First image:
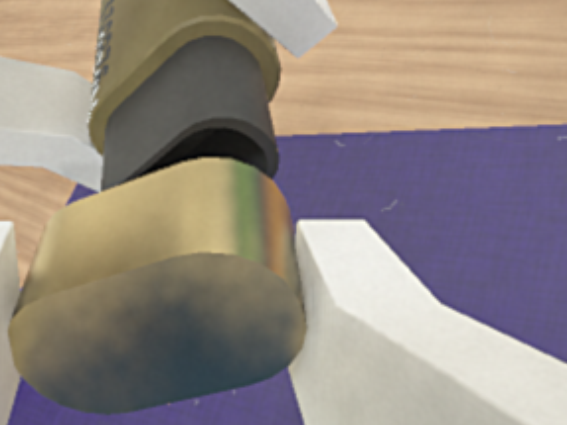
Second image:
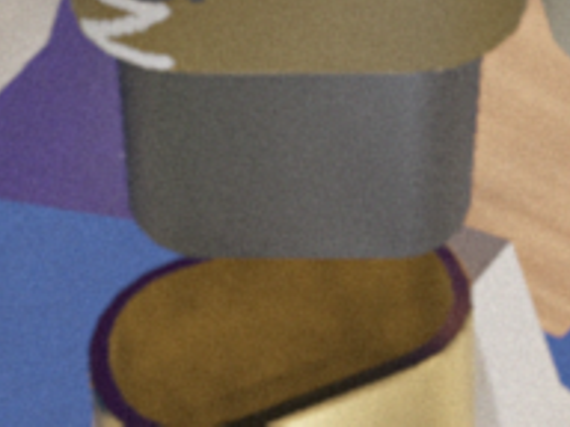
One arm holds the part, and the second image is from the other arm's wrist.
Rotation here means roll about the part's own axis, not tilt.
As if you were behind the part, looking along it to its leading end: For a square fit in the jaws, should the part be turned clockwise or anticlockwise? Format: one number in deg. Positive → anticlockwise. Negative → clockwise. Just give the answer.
-25
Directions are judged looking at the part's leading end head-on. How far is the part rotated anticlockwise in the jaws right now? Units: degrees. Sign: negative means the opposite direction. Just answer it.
-25
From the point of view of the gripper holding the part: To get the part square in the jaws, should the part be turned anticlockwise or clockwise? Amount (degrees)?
clockwise, 25°
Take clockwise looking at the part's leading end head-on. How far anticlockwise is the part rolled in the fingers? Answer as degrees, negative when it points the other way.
-25
